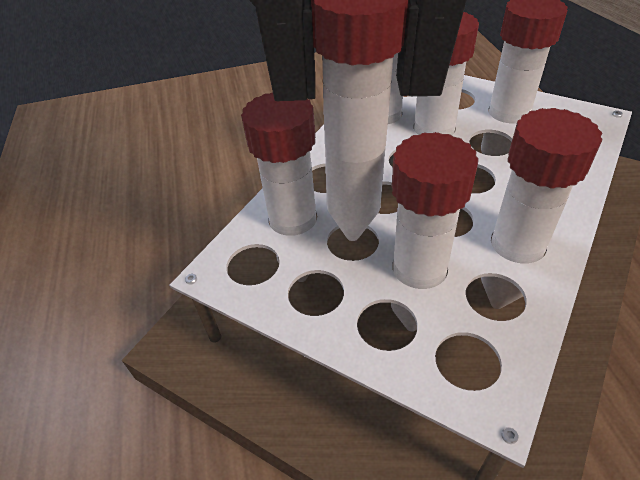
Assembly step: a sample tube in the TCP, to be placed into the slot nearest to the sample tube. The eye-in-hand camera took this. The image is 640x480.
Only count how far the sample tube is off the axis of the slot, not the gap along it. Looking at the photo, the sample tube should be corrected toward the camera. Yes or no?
Yes
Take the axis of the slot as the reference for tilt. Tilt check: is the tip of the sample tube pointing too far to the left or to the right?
left
